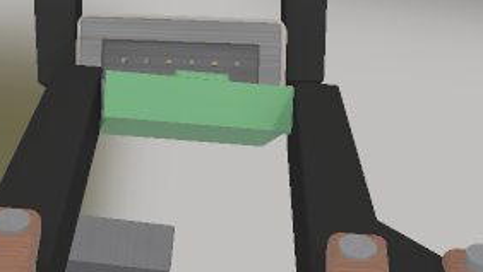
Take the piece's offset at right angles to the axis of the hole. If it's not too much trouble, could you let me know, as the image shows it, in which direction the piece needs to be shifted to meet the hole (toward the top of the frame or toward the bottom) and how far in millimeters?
Toward the top of the frame, 10.9 mm

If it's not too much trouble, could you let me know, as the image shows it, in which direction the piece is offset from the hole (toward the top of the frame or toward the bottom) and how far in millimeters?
Toward the bottom of the frame, 10.9 mm

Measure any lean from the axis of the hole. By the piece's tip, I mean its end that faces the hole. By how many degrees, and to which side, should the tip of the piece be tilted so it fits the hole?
12° to the right

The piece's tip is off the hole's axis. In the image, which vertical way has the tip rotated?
Down

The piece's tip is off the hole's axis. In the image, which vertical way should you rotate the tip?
Up

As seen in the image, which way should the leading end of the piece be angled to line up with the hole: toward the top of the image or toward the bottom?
top

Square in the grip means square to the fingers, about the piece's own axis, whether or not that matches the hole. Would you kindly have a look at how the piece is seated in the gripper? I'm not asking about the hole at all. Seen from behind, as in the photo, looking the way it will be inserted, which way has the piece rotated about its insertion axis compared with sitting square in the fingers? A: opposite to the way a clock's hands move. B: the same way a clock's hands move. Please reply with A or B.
A

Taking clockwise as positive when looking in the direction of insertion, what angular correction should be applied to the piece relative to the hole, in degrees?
-2°

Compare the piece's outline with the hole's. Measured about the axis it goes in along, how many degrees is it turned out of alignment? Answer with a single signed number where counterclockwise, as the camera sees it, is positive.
-2 degrees

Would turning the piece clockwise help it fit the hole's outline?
No.
